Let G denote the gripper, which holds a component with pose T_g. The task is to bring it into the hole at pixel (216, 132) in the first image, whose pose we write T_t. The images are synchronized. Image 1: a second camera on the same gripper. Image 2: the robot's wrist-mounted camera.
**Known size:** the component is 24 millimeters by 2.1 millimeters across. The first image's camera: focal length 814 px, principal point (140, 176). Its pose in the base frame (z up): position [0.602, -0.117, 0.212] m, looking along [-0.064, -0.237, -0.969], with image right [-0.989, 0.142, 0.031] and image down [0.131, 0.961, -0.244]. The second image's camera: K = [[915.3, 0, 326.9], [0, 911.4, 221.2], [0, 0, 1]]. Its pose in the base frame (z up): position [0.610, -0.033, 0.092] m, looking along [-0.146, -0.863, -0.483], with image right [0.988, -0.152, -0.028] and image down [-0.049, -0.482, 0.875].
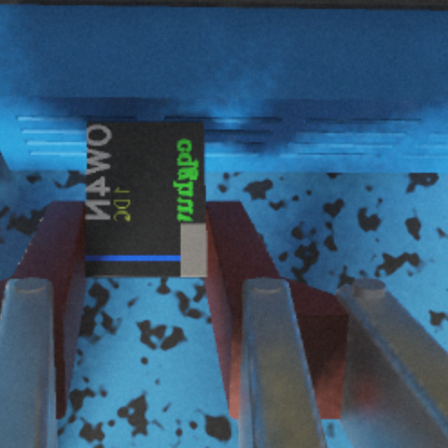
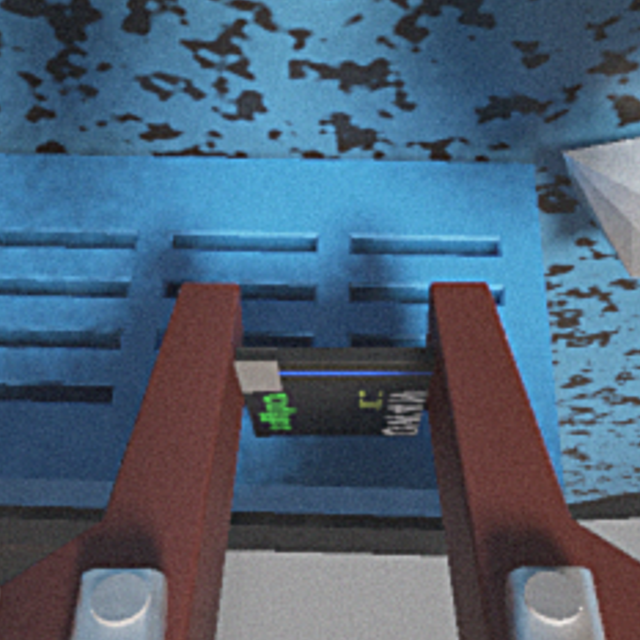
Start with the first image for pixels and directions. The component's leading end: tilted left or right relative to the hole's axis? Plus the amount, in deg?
0°
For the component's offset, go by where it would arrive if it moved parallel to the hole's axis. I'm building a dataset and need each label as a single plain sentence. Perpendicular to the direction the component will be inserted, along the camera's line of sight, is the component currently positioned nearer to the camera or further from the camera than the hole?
It is positioned nearer to the camera.
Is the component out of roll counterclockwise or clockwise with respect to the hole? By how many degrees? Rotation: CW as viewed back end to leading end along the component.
2° counterclockwise
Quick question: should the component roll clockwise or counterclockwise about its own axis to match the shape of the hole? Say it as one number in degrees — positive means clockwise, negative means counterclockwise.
2
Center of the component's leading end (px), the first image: (145, 122)
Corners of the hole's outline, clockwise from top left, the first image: (161, 130), (272, 131), (269, 134), (161, 133)
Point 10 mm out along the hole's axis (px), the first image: (217, 175)
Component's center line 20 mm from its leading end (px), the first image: (145, 217)
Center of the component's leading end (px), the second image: (335, 430)
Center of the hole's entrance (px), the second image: (235, 341)
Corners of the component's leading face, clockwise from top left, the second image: (255, 423), (414, 422), (415, 436), (255, 437)
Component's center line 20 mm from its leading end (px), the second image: (335, 387)
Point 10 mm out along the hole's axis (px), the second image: (228, 317)
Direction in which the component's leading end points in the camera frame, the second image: [0.01, 0.48, 0.88]
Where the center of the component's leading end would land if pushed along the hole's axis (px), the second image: (335, 435)
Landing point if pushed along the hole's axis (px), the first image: (145, 110)
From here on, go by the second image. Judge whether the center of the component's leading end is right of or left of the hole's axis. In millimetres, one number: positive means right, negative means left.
13.2
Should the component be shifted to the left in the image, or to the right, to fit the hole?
It should be shifted to the left.
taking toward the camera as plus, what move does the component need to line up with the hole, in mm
-17.9 mm
